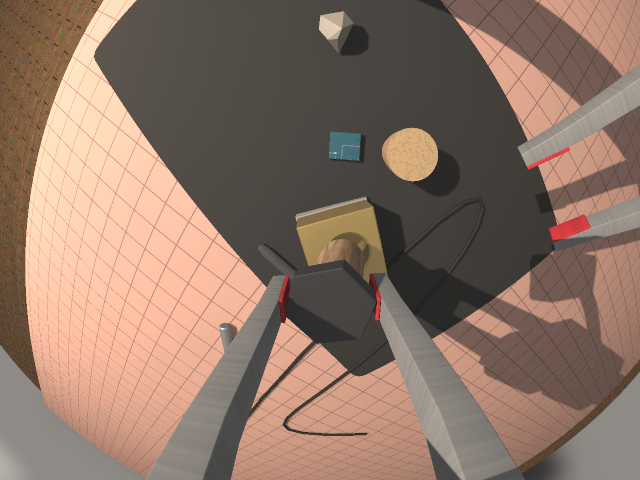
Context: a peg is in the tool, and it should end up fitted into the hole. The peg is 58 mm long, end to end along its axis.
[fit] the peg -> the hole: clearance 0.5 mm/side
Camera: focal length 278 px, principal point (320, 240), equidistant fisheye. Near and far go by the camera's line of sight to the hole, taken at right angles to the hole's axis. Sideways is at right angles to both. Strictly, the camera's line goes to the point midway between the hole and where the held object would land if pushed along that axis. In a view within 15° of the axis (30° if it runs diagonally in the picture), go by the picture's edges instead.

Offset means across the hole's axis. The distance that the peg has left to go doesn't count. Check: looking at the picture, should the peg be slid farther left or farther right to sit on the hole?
Farther right

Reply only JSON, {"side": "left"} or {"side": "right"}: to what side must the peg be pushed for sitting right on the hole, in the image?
{"side": "right"}

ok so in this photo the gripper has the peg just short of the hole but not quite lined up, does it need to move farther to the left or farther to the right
farther to the right

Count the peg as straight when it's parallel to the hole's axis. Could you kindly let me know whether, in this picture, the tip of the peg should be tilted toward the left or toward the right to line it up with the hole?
The tip should be tilted toward the left.

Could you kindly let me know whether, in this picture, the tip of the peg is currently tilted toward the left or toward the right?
The tip is tilted toward the right.

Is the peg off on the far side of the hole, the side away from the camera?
No
